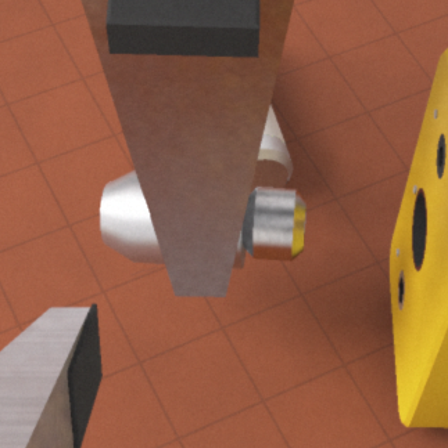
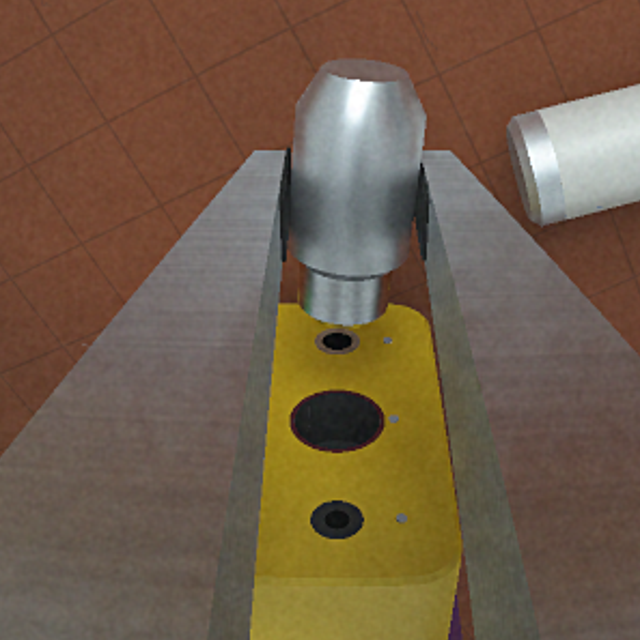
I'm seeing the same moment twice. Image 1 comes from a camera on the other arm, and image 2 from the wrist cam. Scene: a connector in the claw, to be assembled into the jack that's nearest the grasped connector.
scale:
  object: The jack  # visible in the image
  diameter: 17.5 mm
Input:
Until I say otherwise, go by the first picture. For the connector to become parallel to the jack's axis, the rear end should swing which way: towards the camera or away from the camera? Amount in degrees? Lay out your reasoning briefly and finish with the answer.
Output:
If it were straight, the connector would be seen about 86° from end-on
It's seen about 91° from end-on
Its rear end leans 91 - 86 = 5° away from the camera, so its tip points towards the camera
Answer: 5 degrees towards
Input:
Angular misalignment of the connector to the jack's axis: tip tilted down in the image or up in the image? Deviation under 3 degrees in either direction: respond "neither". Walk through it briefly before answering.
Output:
Tip at (304, 225)
30 mm back along its center line: (177, 218)
If it were straight, that would be at (176, 223)
The difference has a component of 5.0 px up in the image
At about 4.3 px/mm, that's 5.0 / 4.3 = 1.2 mm
Its rear end leans asin(1.2 / 30) = 2° that way, so its tip points down in the image
Answer: neither
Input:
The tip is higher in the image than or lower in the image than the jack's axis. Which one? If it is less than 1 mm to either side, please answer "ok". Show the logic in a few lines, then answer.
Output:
Tip at (304, 225), jack at (419, 229)
Gap along the axis ≈ 26.8 mm
Pushed straight in, it lands at (418, 228)
Its miss has a component of 1.6 px up in the image
Scale that way ≈ 4.29 px/mm
Offset = 1.6 / 4.29 = 0.4 mm
Answer: ok
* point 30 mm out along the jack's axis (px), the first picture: (291, 227)
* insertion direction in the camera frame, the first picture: [1.00, 0.02, 0.04]
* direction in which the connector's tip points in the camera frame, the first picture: [1.00, 0.07, -0.04]
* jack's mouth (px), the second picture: (337, 420)
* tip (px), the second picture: (341, 312)
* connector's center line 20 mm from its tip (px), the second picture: (350, 216)
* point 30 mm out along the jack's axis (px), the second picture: (337, 299)
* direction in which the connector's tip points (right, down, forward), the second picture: [-0.08, 0.92, 0.39]
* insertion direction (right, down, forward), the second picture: [0.00, 0.90, 0.44]
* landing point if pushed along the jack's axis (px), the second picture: (341, 418)
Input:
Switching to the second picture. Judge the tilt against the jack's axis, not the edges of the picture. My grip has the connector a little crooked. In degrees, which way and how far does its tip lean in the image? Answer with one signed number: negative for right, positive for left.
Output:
5°
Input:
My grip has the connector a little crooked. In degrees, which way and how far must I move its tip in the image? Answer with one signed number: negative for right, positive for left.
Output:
-5°
